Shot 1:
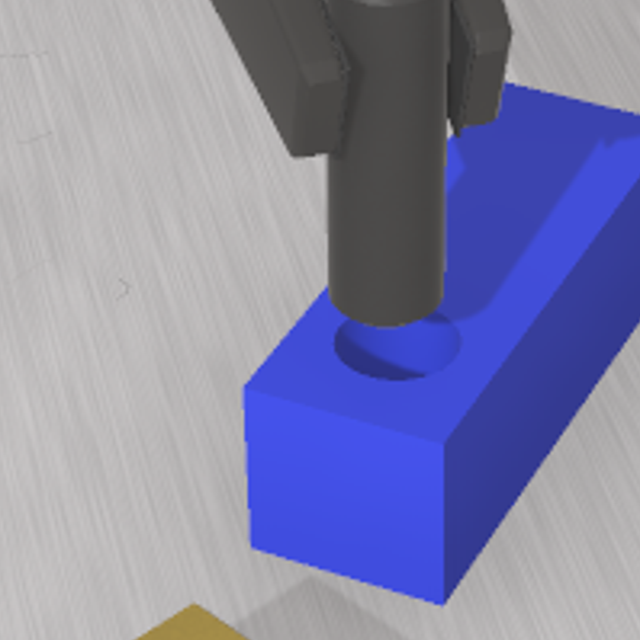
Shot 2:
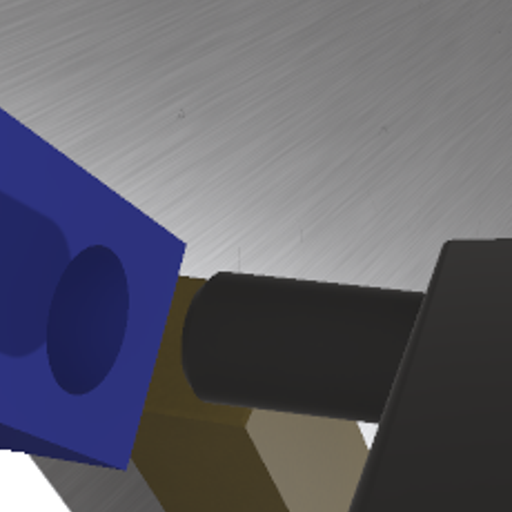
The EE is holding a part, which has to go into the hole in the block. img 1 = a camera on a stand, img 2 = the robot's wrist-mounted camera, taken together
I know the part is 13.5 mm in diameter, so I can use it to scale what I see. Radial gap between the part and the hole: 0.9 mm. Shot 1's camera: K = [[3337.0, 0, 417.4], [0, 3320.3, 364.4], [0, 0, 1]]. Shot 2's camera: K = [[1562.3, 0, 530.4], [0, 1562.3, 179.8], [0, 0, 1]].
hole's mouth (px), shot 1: [397, 341]
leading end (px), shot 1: [386, 298]
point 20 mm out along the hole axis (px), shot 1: [395, 204]
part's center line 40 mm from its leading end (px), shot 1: [386, 14]
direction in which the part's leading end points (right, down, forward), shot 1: [-0.01, 0.76, 0.65]
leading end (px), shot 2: [204, 335]
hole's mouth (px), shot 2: [89, 319]
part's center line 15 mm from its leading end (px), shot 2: [342, 351]
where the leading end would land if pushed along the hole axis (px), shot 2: [115, 322]
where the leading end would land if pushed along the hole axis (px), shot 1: [387, 367]
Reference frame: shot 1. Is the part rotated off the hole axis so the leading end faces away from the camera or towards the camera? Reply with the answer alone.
away
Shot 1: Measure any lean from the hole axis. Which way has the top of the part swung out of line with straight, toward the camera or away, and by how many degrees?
Toward the camera, 3°
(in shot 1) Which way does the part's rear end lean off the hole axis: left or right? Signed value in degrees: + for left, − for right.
-1
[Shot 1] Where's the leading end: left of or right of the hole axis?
left
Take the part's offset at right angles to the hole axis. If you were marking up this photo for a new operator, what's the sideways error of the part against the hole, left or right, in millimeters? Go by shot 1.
Left, 1.3 mm
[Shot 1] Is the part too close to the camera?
Yes.
